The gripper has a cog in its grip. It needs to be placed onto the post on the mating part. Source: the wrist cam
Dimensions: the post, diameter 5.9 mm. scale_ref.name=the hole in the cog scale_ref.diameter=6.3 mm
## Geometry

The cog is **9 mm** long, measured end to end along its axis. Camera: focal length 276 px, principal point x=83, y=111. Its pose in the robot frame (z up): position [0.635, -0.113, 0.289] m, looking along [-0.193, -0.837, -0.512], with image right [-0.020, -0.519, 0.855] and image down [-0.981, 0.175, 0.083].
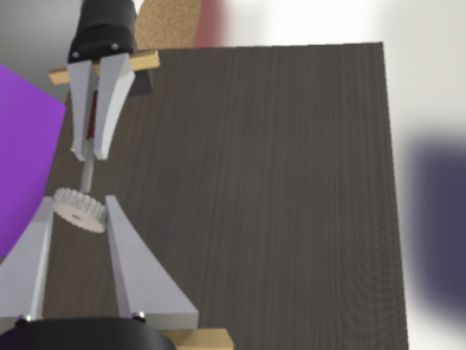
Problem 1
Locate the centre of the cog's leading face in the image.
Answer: x=82, y=203
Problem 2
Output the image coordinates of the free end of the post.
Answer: x=84, y=191
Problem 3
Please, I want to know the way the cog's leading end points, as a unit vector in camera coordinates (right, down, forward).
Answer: [0.41, -0.72, 0.56]
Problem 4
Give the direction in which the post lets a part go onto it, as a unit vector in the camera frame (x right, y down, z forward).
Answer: [0.15, -0.79, 0.60]
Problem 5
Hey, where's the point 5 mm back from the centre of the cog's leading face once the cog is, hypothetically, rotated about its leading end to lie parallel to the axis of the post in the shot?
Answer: x=81, y=212
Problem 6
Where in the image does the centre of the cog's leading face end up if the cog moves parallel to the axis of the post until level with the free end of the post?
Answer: x=84, y=192
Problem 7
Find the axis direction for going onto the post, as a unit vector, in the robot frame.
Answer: [0.65, -0.72, -0.25]
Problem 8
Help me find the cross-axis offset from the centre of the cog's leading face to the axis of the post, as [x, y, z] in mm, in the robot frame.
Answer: [1.3, 0.9, 0.8]
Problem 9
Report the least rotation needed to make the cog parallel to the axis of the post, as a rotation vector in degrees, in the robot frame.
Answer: [12, 9, 6]
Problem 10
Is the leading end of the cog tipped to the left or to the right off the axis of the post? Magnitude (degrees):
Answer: 16° right
